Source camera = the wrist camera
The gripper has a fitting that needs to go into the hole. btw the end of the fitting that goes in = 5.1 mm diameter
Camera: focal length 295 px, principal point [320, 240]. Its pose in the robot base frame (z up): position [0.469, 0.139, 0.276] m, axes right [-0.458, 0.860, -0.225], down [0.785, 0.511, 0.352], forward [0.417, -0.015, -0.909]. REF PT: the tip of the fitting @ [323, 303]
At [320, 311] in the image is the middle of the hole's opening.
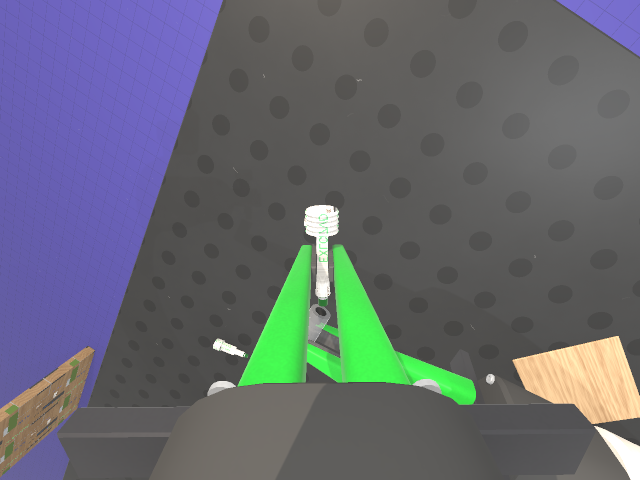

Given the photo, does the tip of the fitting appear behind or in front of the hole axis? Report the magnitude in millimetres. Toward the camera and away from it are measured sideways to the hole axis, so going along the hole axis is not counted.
behind, 3 mm
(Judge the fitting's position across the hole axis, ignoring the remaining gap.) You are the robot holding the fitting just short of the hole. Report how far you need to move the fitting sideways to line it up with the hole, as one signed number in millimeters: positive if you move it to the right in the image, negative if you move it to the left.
+1 mm
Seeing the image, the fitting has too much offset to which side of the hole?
The left
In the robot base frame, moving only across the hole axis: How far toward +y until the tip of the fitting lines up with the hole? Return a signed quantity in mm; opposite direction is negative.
1
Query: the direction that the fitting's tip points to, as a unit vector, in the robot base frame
[0.88, 0.48, -0.02]
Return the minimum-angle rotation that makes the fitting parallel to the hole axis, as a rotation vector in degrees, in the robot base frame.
[2, -5, -27]
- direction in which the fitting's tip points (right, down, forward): [0.01, 0.93, 0.38]
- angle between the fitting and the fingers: 90°
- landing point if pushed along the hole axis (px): [320, 307]
